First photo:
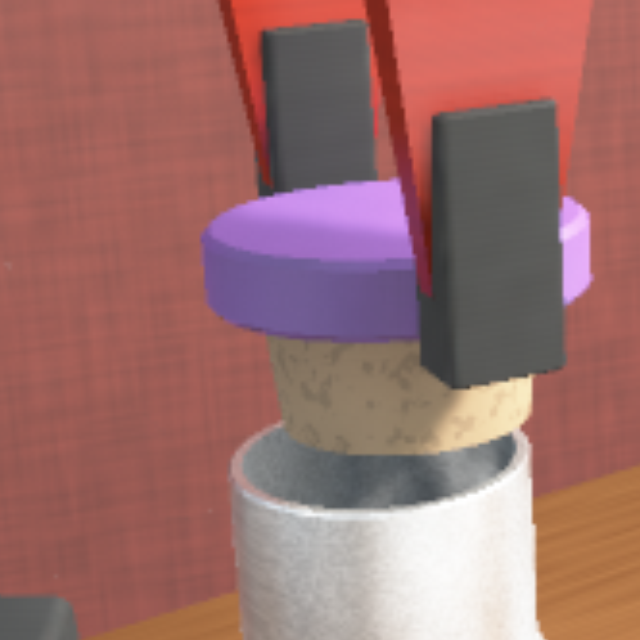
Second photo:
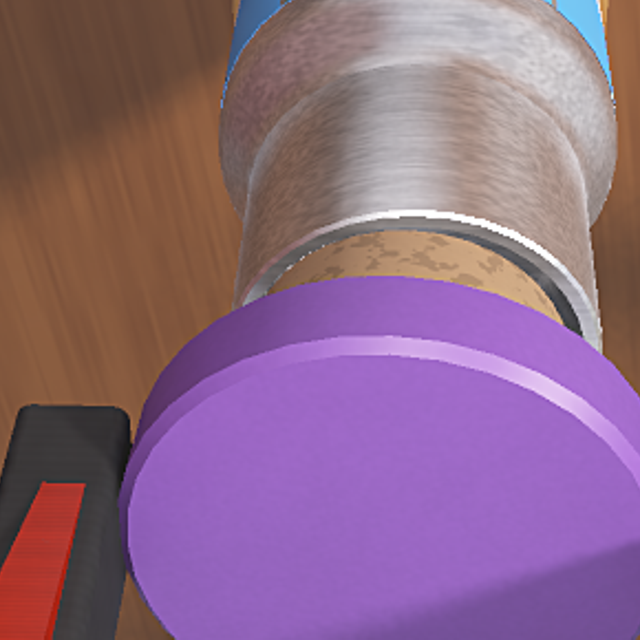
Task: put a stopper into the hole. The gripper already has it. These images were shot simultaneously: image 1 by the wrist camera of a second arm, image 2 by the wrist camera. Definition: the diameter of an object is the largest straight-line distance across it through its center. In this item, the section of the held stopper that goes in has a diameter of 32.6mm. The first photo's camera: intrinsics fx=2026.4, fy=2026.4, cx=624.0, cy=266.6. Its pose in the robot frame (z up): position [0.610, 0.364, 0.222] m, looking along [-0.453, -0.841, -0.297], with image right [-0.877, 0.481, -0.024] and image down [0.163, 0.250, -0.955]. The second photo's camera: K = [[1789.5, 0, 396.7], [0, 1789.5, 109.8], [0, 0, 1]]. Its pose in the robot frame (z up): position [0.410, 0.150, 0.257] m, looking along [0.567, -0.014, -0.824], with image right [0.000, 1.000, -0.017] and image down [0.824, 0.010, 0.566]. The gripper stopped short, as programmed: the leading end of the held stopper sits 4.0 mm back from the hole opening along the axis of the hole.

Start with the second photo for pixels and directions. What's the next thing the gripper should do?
Swing the stopper's tail end 3° right, pivoting on its leading end. Shift the stopper 4.0 mm away from the camera. Then slide it straight in.
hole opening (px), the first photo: [379, 453]
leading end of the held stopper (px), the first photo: [407, 414]
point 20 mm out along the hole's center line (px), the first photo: [369, 296]
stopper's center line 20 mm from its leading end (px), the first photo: [398, 255]
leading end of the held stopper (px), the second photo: [409, 358]
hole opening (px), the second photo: [414, 361]
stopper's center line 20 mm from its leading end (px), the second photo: [394, 515]
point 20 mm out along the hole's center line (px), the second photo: [412, 517]
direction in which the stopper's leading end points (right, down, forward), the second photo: [0.07, -0.54, 0.84]
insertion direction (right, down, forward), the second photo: [0.02, -0.57, 0.82]
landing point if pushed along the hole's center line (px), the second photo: [410, 329]
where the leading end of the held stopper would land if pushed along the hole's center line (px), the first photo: [409, 445]
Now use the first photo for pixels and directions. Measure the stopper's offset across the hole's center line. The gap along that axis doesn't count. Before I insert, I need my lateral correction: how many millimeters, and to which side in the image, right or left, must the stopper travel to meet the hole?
3.6 mm, left
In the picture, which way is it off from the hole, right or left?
right
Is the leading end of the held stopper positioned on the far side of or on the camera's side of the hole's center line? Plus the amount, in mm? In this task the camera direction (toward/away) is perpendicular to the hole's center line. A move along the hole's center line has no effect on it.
far side, 1.9 mm
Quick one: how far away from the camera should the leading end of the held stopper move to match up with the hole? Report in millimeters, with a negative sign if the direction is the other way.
-1.9
